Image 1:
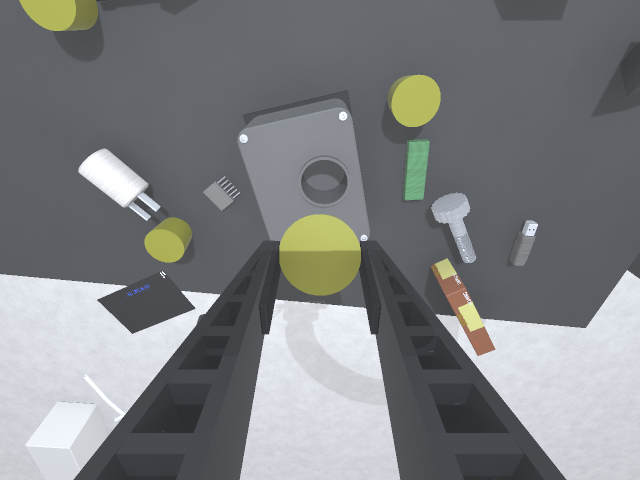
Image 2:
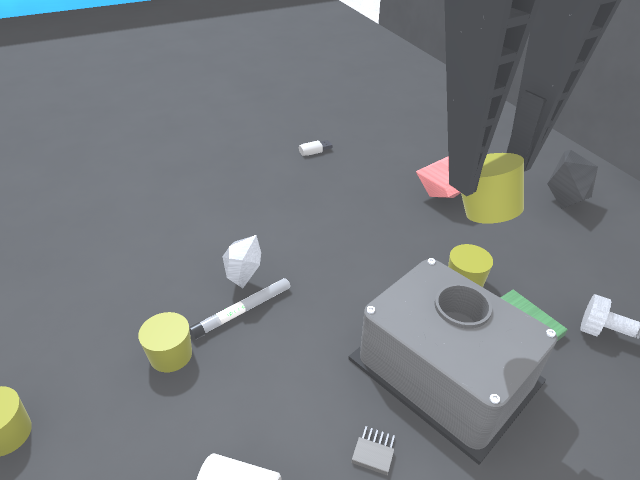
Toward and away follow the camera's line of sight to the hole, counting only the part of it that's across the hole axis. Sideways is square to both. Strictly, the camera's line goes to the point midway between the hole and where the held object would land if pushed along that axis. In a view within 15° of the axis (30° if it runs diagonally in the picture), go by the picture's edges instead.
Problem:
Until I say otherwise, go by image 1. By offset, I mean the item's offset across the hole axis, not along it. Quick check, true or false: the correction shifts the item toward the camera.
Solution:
True
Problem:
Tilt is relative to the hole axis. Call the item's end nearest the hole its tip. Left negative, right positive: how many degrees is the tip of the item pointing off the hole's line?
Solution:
4°
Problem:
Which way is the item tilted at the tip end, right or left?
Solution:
Right
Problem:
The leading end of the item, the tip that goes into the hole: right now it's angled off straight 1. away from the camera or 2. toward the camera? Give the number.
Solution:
1
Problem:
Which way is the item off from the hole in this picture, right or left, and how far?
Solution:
Left, 1 mm
